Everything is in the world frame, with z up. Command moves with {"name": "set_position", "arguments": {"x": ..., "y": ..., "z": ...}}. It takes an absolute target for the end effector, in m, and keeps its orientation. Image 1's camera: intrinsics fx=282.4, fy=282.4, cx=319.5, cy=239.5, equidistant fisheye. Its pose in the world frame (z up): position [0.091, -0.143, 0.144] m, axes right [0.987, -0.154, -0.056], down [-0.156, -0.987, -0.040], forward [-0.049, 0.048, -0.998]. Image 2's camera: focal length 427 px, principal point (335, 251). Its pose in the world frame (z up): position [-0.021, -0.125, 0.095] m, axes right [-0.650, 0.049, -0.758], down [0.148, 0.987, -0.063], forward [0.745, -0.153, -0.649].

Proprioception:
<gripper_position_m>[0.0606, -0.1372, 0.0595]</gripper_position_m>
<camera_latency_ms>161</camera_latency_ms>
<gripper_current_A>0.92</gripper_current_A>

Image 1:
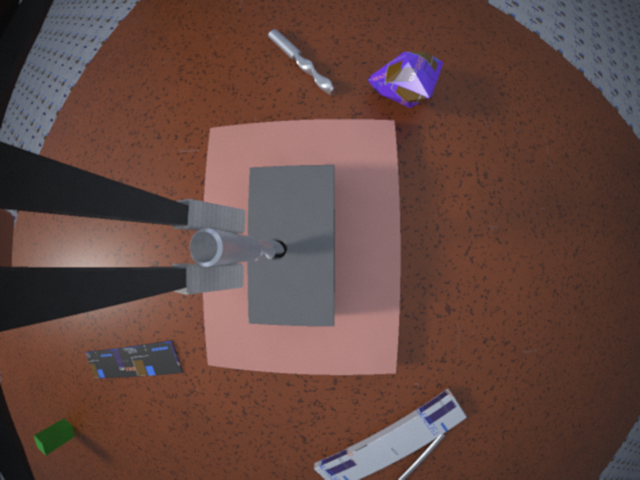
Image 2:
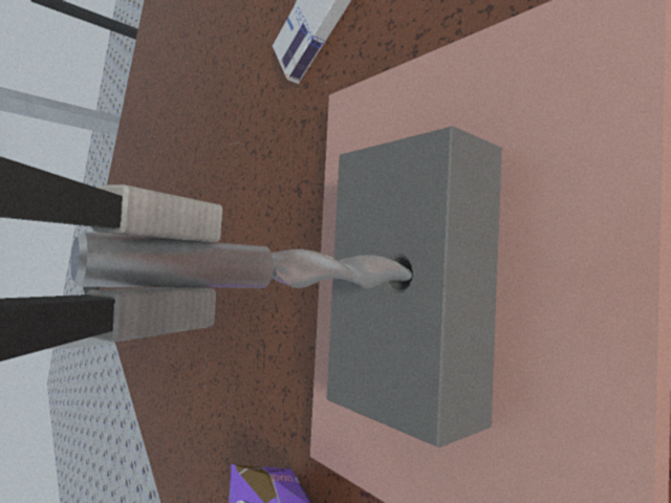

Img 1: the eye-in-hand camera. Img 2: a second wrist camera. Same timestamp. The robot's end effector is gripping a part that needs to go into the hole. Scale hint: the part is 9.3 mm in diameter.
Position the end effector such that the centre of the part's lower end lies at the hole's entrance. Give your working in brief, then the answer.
Now at [0.0606, -0.1372, 0.0595]
Move by [0.0010, 0.0000, -0.0002]
x: 0.0606 + 0.0010 = 0.0616
y: -0.1372 + 0.0000 = -0.1372
z: 0.0595 - 0.0002 = 0.0593
Answer: {"name": "set_position", "arguments": {"x": 0.0616, "y": -0.1372, "z": 0.0593}}
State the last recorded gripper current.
0.92 A
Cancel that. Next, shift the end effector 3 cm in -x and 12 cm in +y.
{"name": "set_position", "arguments": {"x": 0.0306, "y": -0.0172, "z": 0.0595}}
